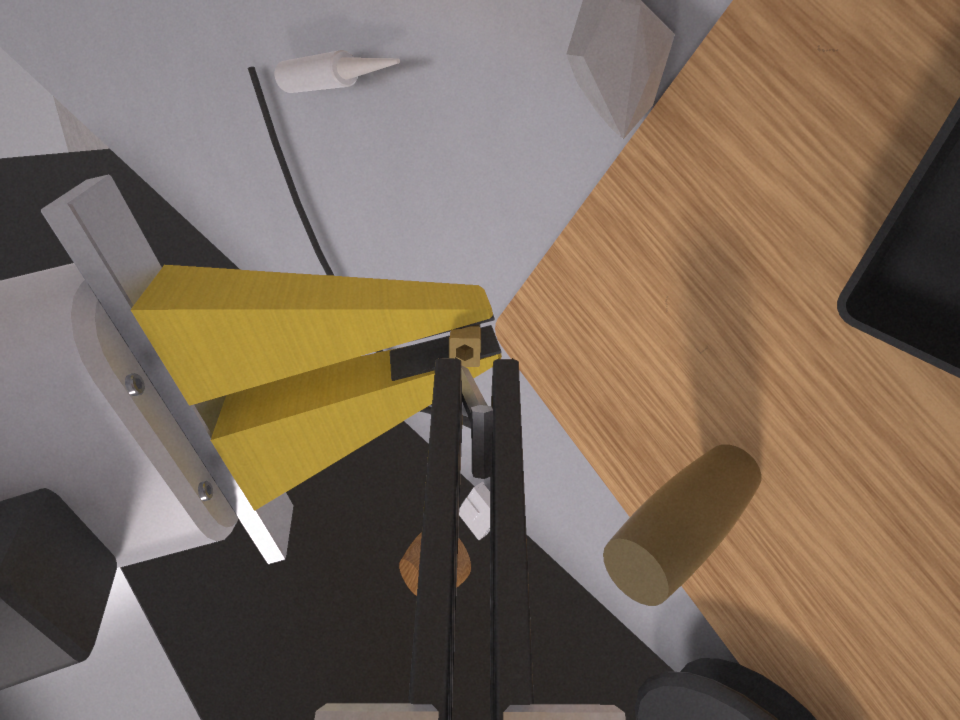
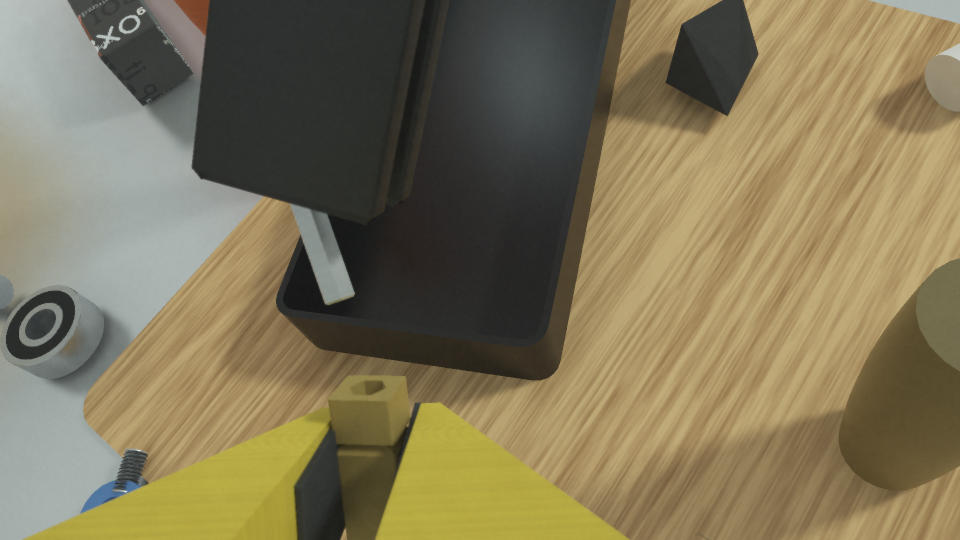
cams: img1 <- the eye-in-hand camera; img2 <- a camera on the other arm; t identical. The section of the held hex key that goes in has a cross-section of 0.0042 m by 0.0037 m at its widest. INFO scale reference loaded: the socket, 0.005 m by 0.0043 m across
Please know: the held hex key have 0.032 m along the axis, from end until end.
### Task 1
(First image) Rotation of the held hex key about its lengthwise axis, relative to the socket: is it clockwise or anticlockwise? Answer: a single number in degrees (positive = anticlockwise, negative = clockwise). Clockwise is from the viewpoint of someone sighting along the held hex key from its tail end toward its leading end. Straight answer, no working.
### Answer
0

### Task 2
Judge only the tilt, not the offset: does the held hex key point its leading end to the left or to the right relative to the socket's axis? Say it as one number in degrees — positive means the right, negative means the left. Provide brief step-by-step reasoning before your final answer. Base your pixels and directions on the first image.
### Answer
Leading end at [460, 373]
30 mm back along its center line: [481, 419]
If it were straight, that would be at [454, 462]
The difference has a component of 24.4 px to the right
At about 5.49 px/mm, that's 24.4 / 5.49 = 4.4 mm
Its tail end leans asin(4.4 / 30) = 8° that way, so its leading end points to the left
Final answer: -8

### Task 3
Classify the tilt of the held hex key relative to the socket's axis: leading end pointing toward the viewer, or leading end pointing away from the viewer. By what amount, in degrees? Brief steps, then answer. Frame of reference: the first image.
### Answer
Leading end at [460, 373]
30 mm back along its center line: [481, 419]
If it were straight, that would be at [454, 462]
The difference has a component of 38.2 px toward the viewer
At about 4.24 px/mm, that's 38.2 / 4.24 = 9.0 mm
Its tail end leans asin(9.0 / 30) = 17° that way, so its leading end points away from the viewer
Final answer: 17° away

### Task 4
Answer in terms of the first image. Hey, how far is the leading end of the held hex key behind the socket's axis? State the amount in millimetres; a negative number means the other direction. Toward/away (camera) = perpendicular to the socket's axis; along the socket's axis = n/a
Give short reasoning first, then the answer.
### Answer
The first image: leading end at [460, 373], socket at [464, 352]
The second image: leading end at [340, 300], socket at [367, 387]
Let g be the gap along the axis, d the offset away from the first image's camera, and s the offset to the right in the first image
s ≈ -0.9 mm
In the first image it looks 4.7 mm out along the axis: 0.52 g + 0.85 d + 0.01 s = 4.7
In the second image it looks 11.0 mm out along the axis: 0.92 g - 0.17 d + 0.36 s = 11.0
Solving: g = 12.0 mm, d = -1.8 mm
Final answer: -1.8

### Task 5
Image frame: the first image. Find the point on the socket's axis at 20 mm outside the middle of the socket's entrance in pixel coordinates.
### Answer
[462, 400]

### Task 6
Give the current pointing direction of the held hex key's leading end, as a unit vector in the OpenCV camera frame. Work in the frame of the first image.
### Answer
[-0.18, -0.26, 0.95]

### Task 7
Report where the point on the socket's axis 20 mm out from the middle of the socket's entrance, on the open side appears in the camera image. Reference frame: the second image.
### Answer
[349, 236]

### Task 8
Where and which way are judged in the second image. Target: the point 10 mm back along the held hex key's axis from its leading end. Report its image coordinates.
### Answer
[313, 224]

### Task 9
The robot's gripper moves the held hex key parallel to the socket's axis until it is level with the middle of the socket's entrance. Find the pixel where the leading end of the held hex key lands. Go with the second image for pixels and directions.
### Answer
[351, 389]

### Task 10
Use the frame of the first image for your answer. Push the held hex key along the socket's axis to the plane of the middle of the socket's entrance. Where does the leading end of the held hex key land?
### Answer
[461, 346]
